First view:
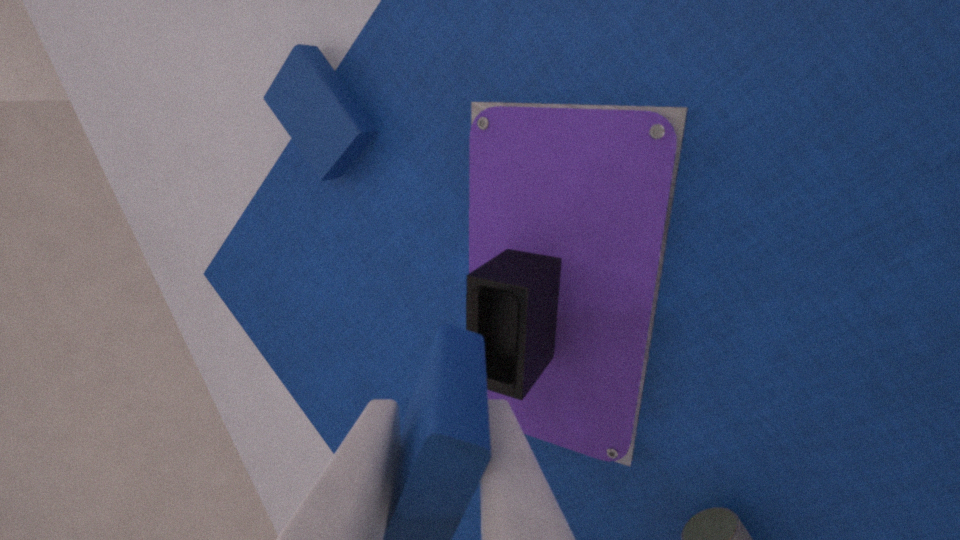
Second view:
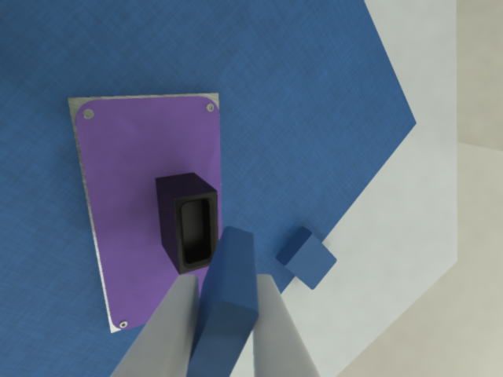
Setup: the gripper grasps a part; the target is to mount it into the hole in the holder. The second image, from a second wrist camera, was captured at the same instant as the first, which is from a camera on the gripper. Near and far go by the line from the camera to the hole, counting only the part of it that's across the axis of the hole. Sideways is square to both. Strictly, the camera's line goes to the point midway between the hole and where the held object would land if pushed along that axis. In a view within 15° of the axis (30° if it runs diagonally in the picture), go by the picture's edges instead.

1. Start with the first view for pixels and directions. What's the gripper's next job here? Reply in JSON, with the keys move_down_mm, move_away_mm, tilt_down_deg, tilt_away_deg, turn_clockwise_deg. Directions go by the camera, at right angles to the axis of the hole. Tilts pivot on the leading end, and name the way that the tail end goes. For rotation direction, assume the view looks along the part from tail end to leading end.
{"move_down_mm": 2.1, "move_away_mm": -1.1, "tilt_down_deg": -22, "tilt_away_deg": 19, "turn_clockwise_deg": -20}
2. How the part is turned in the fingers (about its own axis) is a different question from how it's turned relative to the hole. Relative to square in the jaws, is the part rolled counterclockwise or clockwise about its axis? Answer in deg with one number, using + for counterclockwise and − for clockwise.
-20
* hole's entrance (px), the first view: [494, 339]
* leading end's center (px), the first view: [444, 377]
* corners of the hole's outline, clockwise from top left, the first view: [475, 288], [515, 297], [511, 388], [474, 377]
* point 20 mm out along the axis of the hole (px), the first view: [462, 370]
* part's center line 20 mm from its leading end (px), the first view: [440, 426]
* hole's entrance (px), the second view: [198, 233]
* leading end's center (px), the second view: [227, 261]
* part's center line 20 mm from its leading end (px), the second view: [224, 294]
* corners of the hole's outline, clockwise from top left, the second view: [182, 205], [210, 199], [212, 259], [186, 266]
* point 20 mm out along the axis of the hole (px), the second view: [216, 254]
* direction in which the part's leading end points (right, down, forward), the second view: [-0.02, -0.36, 0.93]
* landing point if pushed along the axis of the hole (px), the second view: [203, 233]
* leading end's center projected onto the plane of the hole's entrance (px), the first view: [487, 336]
